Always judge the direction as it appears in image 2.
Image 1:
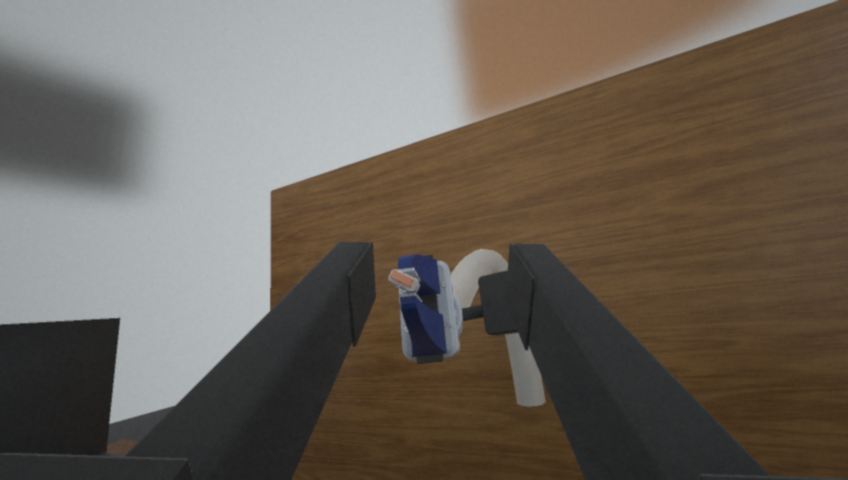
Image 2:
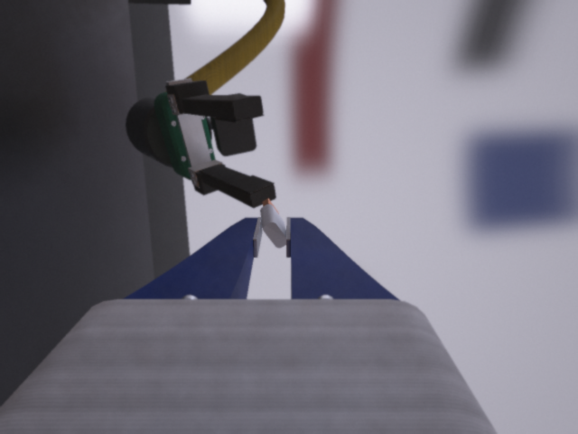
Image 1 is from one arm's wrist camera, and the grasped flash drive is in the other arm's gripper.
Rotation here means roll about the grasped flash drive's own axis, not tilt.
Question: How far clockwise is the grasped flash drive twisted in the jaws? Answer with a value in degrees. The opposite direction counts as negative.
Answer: -31
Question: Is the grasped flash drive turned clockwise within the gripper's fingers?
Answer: No
